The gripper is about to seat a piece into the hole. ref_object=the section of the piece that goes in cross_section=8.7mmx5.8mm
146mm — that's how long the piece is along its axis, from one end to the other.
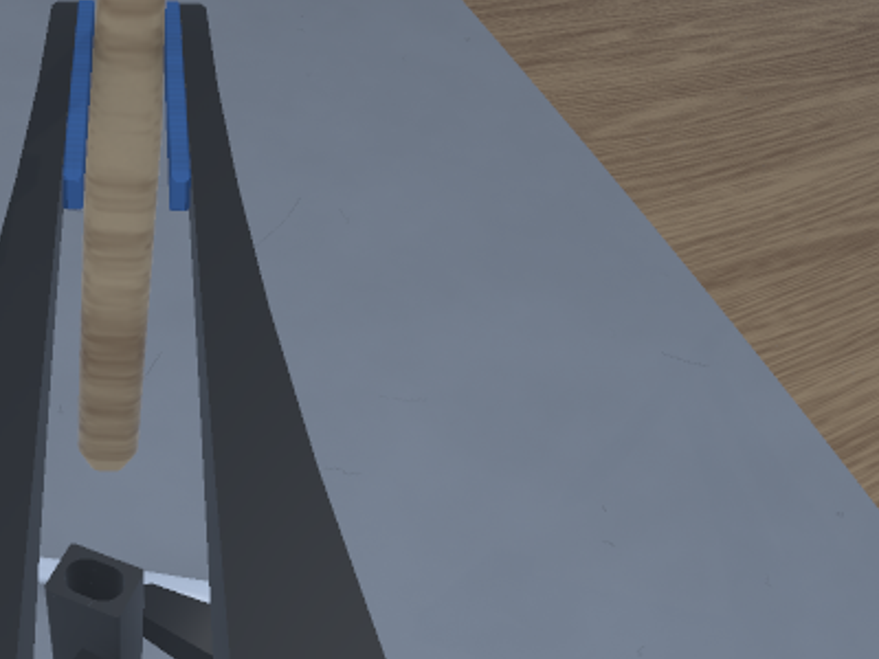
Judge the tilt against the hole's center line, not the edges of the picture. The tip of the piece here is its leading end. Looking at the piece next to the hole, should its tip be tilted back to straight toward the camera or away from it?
Its tip should be tilted back away from the camera.
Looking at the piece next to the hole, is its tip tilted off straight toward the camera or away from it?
Its tip is tilted off toward the camera.
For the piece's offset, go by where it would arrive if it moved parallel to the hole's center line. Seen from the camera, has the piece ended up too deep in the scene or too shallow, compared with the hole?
Too deep
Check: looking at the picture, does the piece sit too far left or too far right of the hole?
Too far right
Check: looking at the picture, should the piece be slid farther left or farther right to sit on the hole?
Farther left
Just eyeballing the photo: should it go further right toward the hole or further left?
It should go further left.
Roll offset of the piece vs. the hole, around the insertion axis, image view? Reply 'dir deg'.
ccw 24
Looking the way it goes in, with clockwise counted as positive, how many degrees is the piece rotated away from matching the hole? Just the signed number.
-24
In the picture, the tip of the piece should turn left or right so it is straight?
right
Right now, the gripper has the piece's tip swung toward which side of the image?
Left
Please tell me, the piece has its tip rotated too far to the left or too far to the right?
Too far to the left.
